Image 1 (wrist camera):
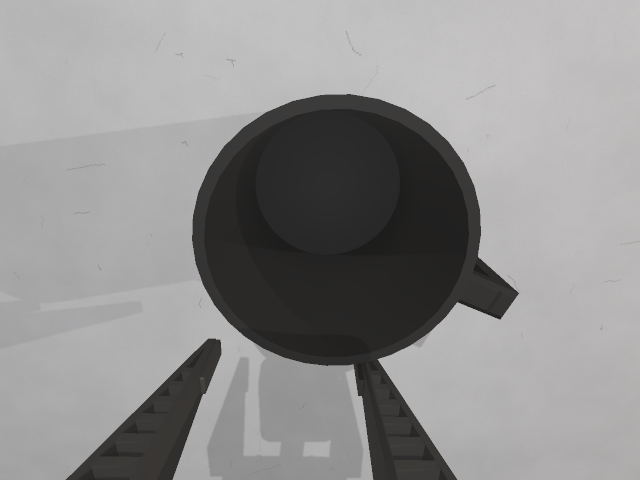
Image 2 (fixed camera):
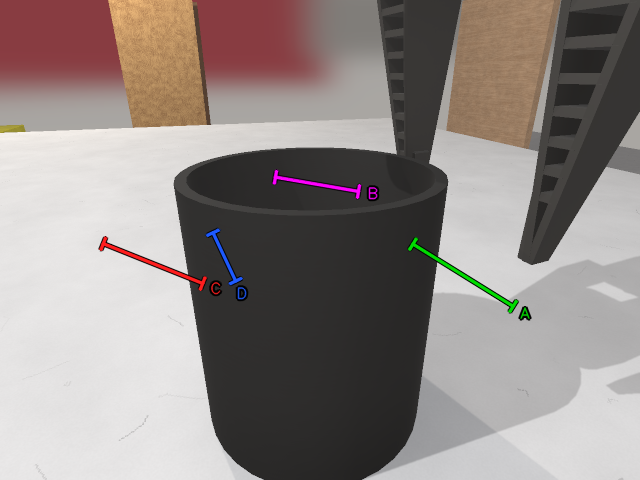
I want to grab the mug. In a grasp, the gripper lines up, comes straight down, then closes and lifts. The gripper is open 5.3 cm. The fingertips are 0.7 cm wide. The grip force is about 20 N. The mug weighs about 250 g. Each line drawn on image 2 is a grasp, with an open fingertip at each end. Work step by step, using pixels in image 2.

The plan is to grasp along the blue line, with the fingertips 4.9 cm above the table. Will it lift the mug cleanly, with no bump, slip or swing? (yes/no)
Open fingertips: (213, 232) and (235, 281)
Way in: clear.
The fingers overlap it by 4.4 cm from their tips.
Width at the pads: 0.3 cm
Once gripped, the pads press on it about 10° from head-on.
Weight: about 250 g
Center of mass: (313, 302), 3.8 cm horizontally from the middle of where it's gripped
The pads can hold that.
Answer: yes
